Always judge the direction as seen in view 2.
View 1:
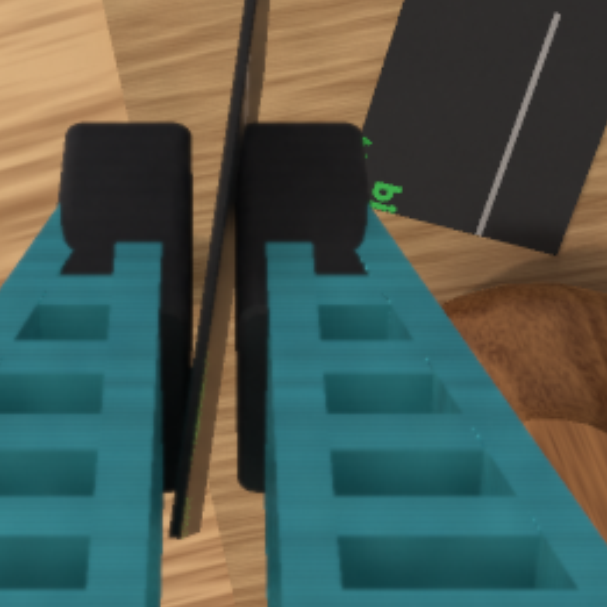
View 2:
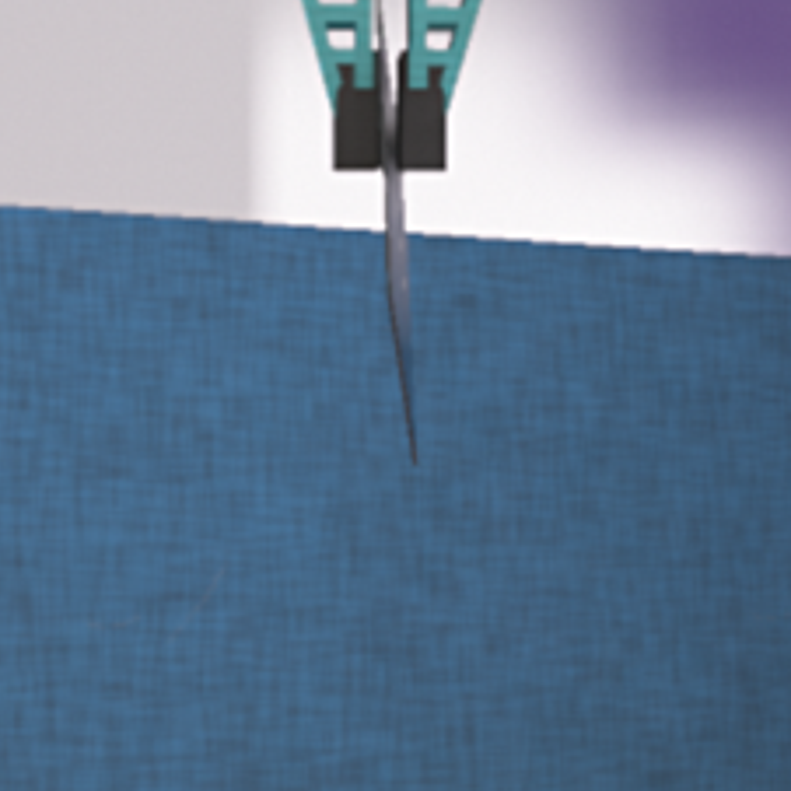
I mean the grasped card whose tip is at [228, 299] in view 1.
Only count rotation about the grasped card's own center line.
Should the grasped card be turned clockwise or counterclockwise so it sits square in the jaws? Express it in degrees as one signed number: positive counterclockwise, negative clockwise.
-8
